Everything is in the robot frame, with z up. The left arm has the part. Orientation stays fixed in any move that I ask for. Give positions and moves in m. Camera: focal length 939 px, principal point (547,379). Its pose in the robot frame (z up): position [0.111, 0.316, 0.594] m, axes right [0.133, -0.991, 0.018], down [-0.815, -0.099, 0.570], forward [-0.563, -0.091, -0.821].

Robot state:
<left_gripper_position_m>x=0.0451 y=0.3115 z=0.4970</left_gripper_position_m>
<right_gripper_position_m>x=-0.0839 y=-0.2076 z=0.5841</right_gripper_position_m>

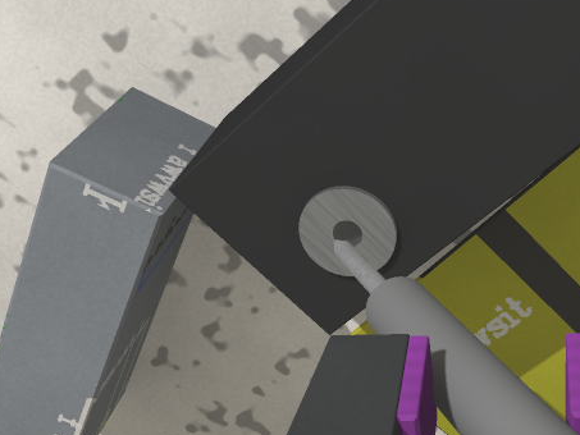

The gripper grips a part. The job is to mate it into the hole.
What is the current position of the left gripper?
x=0.0451 y=0.3115 z=0.4970

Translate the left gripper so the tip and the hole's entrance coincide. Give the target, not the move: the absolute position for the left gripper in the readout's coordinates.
x=0.0412 y=0.3110 z=0.4862
